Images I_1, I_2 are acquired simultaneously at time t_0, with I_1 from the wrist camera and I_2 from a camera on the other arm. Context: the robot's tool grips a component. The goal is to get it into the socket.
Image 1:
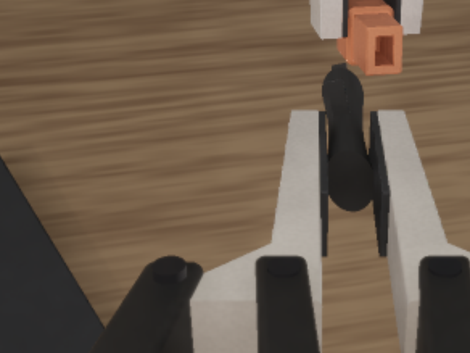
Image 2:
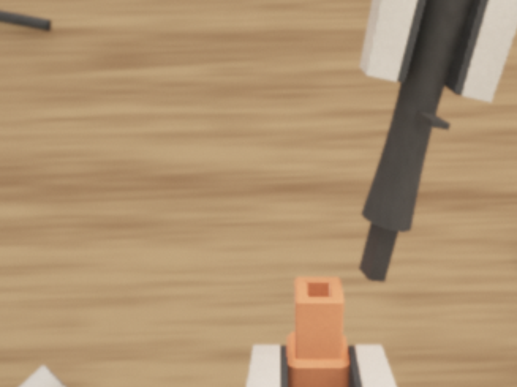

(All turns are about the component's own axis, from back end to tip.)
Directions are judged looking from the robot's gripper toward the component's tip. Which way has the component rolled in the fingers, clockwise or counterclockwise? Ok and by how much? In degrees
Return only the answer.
counterclockwise, 13 degrees
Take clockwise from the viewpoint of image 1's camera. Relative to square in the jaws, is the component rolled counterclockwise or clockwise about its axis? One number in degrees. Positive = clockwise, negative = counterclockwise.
-13
